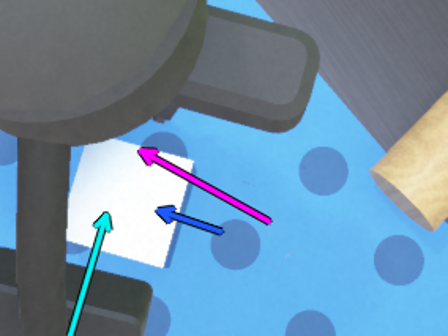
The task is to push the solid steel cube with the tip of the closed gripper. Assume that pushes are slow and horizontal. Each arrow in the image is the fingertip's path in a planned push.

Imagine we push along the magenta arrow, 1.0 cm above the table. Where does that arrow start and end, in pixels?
From (268, 221) to (141, 151)

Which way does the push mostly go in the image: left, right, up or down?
left

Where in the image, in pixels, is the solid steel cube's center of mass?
(130, 202)

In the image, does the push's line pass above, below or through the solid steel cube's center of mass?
Above it

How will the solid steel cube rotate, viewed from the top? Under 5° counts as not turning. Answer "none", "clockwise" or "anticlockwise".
anticlockwise
